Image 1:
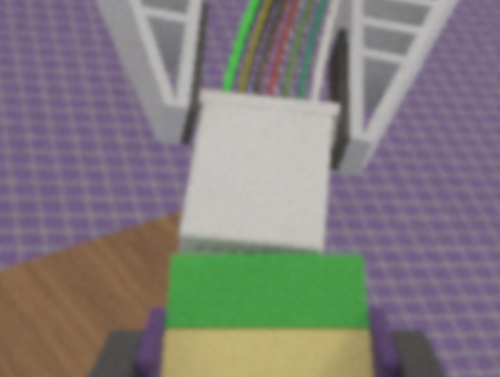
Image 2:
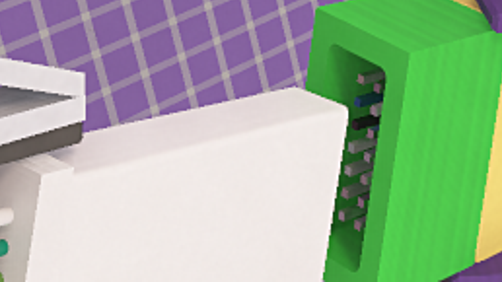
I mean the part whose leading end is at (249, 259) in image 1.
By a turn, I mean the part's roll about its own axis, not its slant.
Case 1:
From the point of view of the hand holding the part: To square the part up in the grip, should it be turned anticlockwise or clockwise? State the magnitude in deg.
9° anticlockwise
